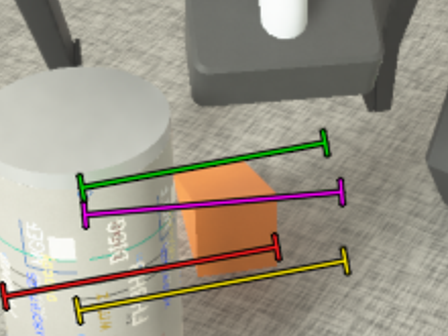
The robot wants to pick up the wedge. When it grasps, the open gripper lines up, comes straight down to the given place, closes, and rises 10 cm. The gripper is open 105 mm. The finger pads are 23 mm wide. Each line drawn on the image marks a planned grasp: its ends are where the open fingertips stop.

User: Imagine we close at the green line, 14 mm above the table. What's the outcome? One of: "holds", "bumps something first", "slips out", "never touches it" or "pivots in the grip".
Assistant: slips out
